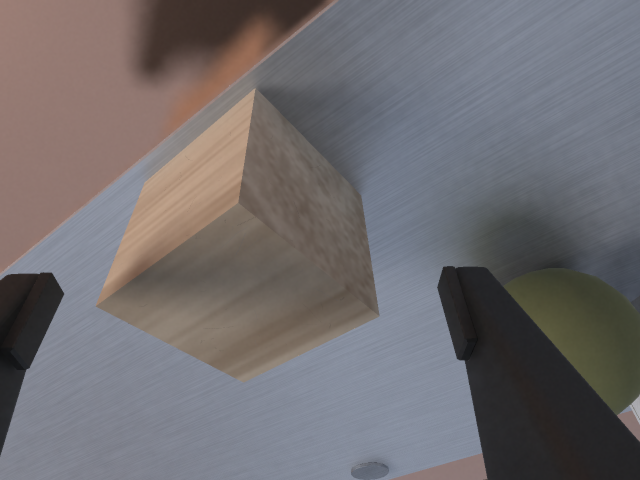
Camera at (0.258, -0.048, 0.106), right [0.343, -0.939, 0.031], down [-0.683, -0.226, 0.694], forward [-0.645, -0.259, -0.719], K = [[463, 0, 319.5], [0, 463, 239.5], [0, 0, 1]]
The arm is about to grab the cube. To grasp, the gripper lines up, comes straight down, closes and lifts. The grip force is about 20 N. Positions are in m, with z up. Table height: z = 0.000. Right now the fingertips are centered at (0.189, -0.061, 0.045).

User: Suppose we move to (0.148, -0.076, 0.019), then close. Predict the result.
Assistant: It slips out of the fingers as they lift.

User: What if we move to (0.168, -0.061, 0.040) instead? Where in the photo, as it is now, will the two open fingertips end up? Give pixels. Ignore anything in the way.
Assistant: (68, 323) and (390, 317)

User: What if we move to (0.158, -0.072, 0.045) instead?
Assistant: (113, 371) and (416, 364)

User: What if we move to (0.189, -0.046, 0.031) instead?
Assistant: (5, 217) and (363, 212)

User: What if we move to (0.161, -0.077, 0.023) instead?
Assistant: (152, 297) and (422, 292)

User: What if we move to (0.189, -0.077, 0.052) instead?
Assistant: (134, 325) and (516, 318)

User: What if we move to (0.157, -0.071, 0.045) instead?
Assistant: (107, 372) and (410, 365)
